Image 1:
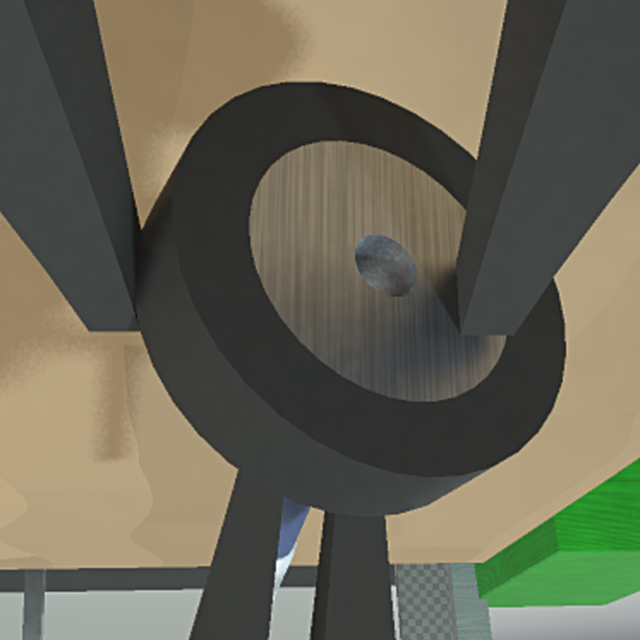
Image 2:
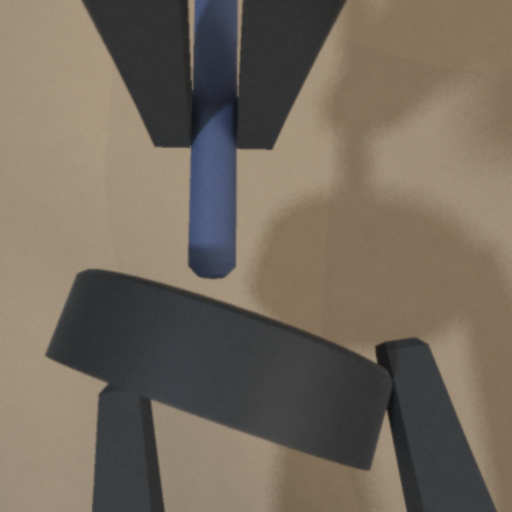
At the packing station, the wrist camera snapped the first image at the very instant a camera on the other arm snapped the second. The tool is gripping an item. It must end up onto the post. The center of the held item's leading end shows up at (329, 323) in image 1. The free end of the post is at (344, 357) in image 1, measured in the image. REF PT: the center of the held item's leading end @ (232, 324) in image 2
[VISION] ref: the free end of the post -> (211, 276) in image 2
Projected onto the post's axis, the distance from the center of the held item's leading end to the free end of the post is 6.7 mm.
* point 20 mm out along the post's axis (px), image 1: (384, 252)
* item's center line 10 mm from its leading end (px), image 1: (376, 275)
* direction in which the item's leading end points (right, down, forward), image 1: [-0.44, 0.39, 0.81]
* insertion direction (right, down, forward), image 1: [-0.15, 0.44, 0.89]
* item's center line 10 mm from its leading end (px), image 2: (208, 395)
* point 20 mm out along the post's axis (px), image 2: (209, 425)
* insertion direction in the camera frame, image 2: [0.02, -0.96, 0.27]
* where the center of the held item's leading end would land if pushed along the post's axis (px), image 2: (232, 276)
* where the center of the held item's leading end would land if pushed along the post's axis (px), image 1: (318, 355)
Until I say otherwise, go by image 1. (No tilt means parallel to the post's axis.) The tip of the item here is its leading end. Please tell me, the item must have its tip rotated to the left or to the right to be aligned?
To the right.
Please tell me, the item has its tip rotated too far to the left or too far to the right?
Too far to the left.
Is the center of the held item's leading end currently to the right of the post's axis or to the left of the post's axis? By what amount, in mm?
2.8 mm left
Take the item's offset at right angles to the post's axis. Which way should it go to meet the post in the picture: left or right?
Right
